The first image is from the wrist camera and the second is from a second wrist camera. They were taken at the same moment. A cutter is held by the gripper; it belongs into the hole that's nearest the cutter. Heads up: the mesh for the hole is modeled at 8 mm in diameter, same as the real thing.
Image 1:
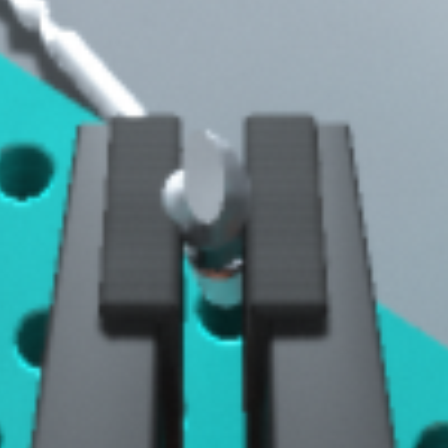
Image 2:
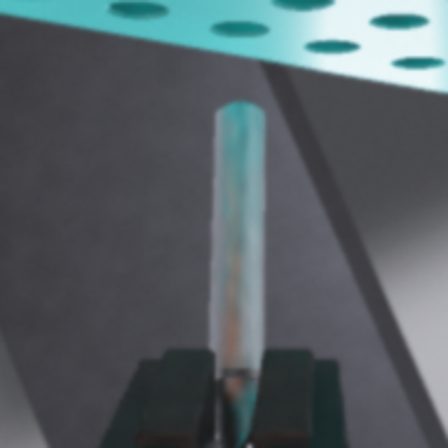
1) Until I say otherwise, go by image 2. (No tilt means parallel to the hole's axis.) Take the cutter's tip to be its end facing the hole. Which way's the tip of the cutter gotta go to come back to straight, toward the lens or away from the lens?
Toward
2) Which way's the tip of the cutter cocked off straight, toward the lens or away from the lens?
Away
